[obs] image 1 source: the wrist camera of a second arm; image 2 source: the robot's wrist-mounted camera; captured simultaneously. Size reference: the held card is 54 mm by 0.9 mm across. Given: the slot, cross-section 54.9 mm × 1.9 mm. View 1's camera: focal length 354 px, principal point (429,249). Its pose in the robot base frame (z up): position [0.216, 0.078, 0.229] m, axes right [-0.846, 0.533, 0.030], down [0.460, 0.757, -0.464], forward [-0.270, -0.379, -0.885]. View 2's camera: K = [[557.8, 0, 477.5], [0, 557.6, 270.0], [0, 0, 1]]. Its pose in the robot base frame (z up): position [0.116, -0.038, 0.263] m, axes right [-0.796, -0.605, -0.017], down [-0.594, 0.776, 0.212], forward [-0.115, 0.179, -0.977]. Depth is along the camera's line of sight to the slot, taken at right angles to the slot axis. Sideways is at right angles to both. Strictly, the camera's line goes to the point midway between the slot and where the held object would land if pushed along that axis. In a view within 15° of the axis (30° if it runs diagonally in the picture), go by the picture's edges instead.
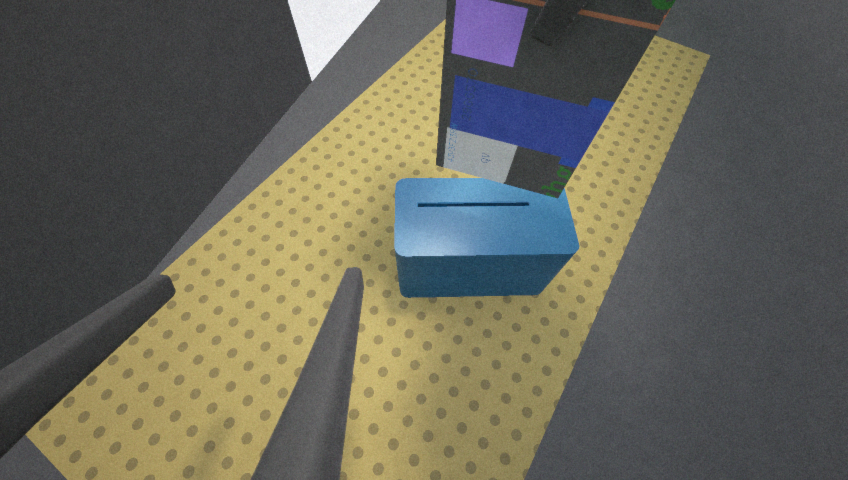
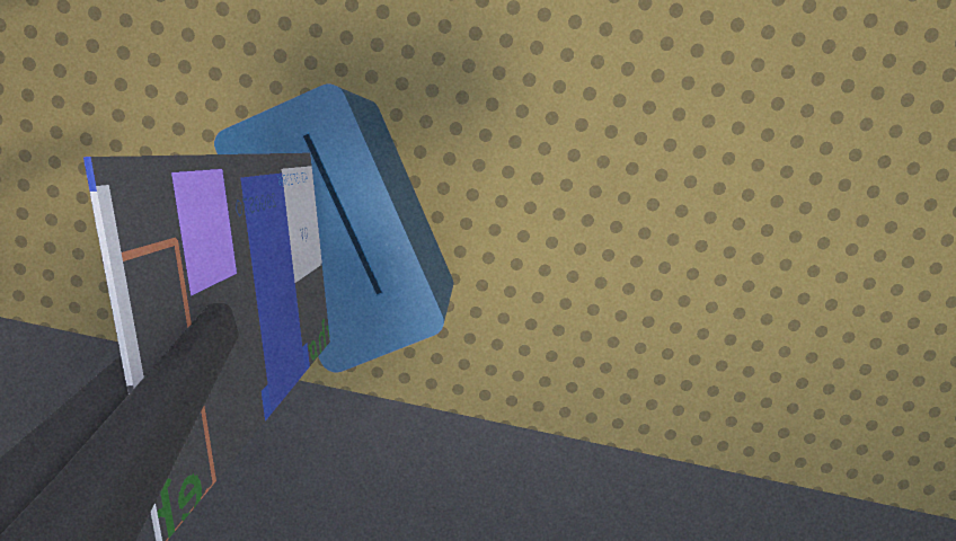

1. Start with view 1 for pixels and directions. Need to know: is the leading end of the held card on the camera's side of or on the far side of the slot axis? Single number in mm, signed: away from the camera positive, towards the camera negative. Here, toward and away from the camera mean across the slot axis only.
-1.9
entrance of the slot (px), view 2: (343,216)
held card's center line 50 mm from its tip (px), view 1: (527,77)
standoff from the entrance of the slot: 22.7 mm
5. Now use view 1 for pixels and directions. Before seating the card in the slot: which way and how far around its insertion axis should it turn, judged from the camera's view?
counterclockwise 20°
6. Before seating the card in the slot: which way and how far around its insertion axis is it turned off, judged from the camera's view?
clockwise 20°
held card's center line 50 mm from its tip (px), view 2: (243,296)
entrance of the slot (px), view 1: (473,204)
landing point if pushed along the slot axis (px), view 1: (486,210)
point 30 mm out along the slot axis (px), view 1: (483,162)
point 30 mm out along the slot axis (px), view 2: (314,229)
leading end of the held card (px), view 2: (319,250)
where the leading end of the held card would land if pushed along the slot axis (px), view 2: (340,238)
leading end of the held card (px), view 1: (495,181)
